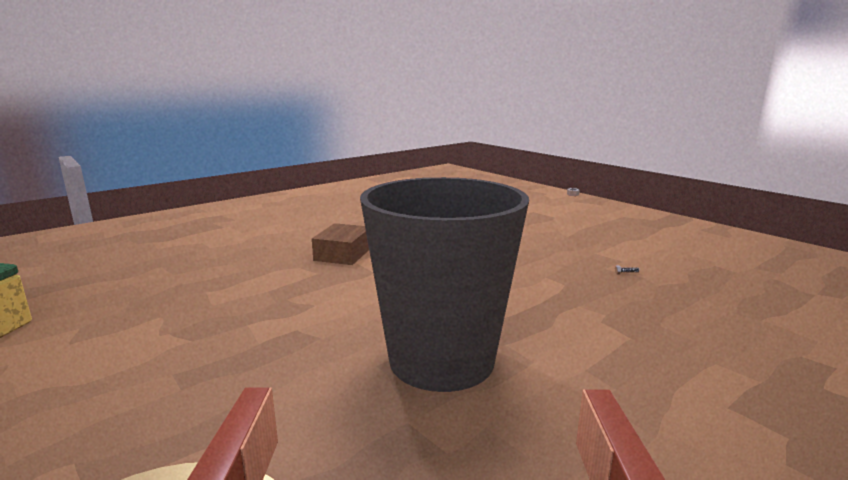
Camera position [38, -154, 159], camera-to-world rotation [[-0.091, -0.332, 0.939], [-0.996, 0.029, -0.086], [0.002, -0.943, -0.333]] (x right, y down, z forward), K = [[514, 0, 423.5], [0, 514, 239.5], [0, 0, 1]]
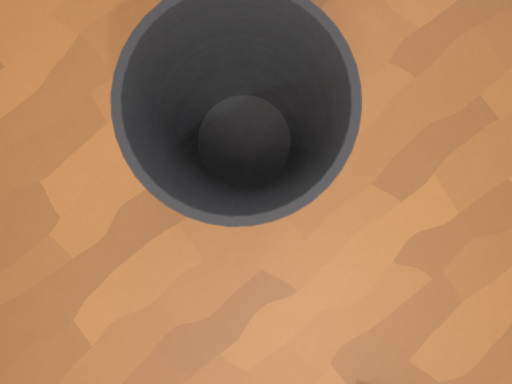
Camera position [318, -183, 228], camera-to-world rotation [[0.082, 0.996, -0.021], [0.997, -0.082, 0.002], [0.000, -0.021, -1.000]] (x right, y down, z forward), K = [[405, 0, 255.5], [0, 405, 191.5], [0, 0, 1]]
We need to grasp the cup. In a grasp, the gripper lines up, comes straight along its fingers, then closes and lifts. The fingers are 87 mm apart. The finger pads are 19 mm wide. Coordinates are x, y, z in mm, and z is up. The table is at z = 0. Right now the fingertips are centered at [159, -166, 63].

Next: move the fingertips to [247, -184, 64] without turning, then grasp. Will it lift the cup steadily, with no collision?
No
